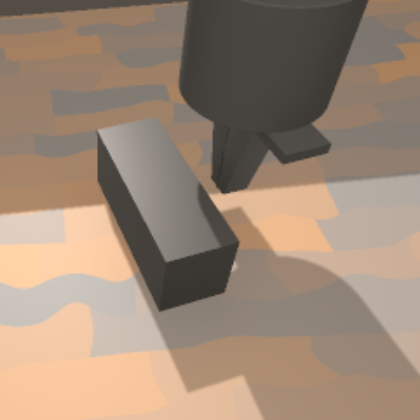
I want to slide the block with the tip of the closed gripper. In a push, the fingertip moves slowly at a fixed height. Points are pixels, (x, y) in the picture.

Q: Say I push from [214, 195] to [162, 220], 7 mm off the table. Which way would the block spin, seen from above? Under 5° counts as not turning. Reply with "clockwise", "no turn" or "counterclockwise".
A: no turn

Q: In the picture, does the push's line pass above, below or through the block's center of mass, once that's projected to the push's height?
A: Through it

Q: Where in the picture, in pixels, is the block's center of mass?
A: [157, 207]

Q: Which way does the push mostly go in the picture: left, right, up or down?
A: left
